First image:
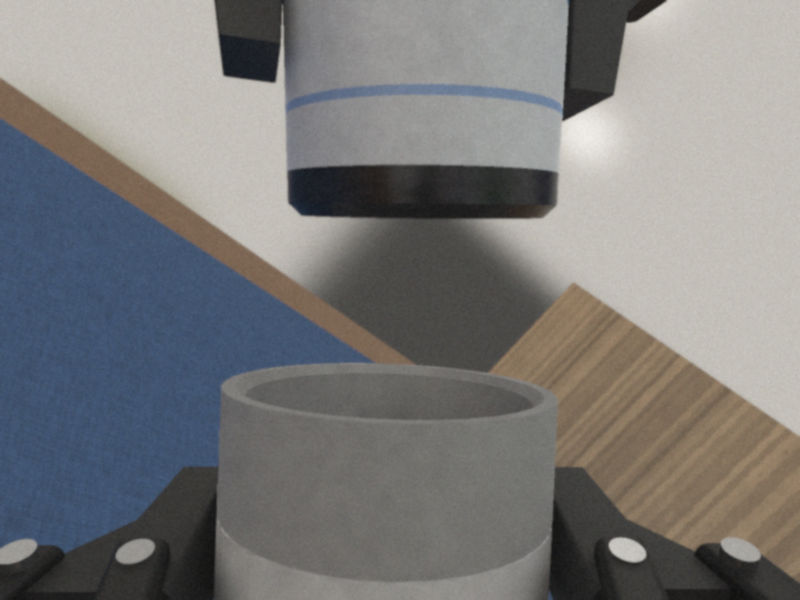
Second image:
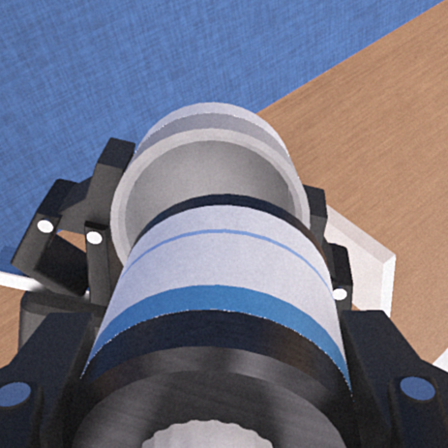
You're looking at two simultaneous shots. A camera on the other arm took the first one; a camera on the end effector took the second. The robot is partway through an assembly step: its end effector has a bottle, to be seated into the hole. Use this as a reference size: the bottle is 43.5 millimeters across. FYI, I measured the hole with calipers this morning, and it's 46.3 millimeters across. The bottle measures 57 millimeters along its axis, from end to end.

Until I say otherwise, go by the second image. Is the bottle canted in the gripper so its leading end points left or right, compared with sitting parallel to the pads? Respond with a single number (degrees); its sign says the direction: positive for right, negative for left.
4

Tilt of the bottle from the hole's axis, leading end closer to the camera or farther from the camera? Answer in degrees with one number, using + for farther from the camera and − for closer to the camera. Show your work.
Leading end at (227, 277)
30 mm back along its center line: (217, 387)
If it were straight, that would be at (230, 367)
The difference has a component of 20.4 px farther from the camera
At about 5.06 px/mm, that's 20.4 / 5.06 = 4.0 mm
Its back end leans asin(4.0 / 30) = 8° that way, so its leading end points closer to the camera
So: -8

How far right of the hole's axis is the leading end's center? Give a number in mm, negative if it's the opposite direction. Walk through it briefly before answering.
Leading end at (227, 277), hole at (210, 225)
Gap along the axis ≈ 28.2 mm
Pushed straight in, it lands at (226, 224)
Its miss has a component of 15.3 px right
Scale that way ≈ 3.74 px/mm
Offset = 15.3 / 3.74 = 4.1 mm
So: 4.1

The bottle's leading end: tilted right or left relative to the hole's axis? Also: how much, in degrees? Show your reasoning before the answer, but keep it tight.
Leading end at (227, 277)
30 mm back along its center line: (217, 387)
If it were straight, that would be at (230, 367)
The difference has a component of 12.6 px left
At about 6.02 px/mm, that's 12.6 / 6.02 = 2.1 mm
Its back end leans asin(2.1 / 30) = 4° that way, so its leading end points right
So: Right, 4°
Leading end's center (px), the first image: (421, 216)
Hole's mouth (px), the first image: (390, 385)
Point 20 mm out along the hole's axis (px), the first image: (395, 264)
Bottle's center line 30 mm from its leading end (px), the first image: (423, 24)
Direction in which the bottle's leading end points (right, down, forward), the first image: [-0.01, 0.99, 0.16]
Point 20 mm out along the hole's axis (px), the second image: (209, 260)
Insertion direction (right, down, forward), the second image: [-0.04, -0.29, 0.96]
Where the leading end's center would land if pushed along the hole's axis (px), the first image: (413, 384)

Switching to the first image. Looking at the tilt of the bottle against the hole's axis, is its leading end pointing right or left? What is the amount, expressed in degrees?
Right, 2°

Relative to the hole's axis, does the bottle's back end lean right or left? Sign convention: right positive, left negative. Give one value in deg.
-2
